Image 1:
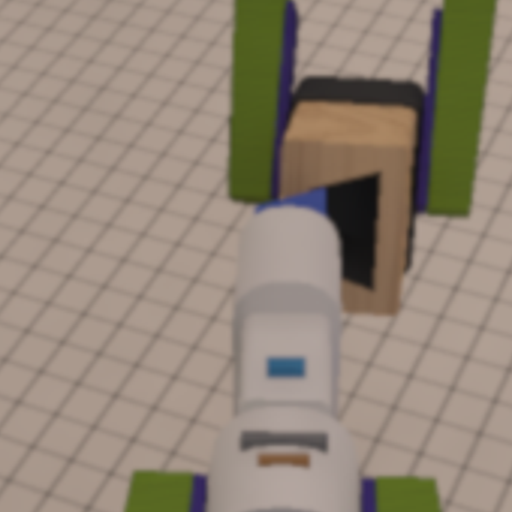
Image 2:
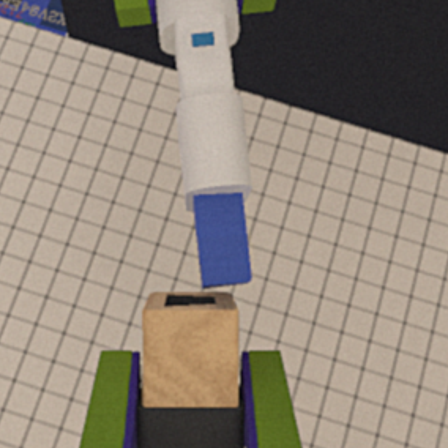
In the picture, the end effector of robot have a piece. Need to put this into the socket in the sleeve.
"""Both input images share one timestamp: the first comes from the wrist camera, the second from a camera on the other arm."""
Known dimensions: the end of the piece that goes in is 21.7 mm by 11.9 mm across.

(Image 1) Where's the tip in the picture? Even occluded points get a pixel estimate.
[289, 240]
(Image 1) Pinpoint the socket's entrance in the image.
[342, 230]
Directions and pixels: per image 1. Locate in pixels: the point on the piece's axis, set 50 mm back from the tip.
[285, 419]
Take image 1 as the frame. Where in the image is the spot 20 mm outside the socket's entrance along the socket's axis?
[332, 274]
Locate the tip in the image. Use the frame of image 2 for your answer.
[226, 285]
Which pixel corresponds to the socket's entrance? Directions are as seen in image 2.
[190, 300]
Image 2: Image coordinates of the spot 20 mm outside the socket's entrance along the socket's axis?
[190, 218]
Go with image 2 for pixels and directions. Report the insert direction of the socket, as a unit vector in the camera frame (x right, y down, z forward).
[0.00, 0.99, 0.11]
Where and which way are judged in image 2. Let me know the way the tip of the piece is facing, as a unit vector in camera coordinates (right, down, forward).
[0.11, 0.99, -0.05]
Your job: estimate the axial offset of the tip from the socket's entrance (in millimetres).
3.6 mm
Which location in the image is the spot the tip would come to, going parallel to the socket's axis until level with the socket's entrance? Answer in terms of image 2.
[226, 299]
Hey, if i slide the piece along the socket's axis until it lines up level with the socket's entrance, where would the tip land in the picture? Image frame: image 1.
[291, 232]
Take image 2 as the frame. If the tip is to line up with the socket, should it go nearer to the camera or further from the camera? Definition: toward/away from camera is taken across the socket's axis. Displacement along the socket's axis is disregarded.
Nearer
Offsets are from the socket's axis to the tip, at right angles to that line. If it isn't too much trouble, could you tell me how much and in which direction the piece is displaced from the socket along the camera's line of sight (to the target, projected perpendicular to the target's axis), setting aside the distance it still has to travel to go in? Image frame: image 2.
1.3 mm away from the camera
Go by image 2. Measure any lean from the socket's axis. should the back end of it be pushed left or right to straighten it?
right
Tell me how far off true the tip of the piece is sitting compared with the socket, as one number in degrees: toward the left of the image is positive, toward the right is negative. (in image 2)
-6°
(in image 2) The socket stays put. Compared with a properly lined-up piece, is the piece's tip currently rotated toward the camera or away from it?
The tip is rotated 9° toward the camera.
